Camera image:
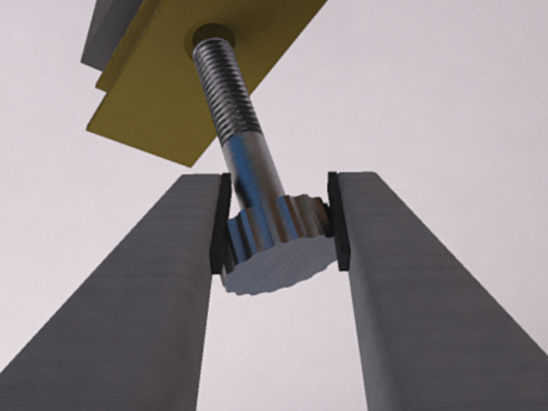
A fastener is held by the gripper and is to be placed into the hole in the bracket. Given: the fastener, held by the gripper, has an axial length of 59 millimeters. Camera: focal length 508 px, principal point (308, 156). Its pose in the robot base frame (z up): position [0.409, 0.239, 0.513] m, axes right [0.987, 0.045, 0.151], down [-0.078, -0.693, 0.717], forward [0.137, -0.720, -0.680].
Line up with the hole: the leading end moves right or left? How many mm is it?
1 mm right

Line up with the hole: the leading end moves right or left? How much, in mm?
1 mm right

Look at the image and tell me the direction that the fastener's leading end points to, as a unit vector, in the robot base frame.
[-0.19, 0.17, -0.97]

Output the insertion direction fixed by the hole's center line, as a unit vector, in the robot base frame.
[0.00, 0.00, -1.00]

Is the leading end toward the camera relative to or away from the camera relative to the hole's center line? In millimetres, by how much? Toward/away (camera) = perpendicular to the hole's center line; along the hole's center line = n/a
1 mm toward

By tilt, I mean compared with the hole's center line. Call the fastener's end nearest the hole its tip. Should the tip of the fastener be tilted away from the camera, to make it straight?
Yes

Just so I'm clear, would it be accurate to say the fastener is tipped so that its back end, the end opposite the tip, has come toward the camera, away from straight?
No

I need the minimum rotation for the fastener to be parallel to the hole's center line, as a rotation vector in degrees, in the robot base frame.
[-10, -11, 0]

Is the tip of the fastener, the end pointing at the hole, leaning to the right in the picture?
No

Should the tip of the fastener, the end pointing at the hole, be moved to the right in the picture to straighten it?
Yes

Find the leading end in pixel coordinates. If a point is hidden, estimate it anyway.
(212, 51)

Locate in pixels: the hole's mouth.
(214, 44)

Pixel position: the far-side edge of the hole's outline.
(215, 62)

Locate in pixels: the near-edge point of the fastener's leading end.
(212, 36)

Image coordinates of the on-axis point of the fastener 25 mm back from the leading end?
(238, 129)

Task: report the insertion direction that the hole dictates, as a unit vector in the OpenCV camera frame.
[-0.15, -0.72, 0.68]

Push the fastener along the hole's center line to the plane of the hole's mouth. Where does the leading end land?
(211, 42)
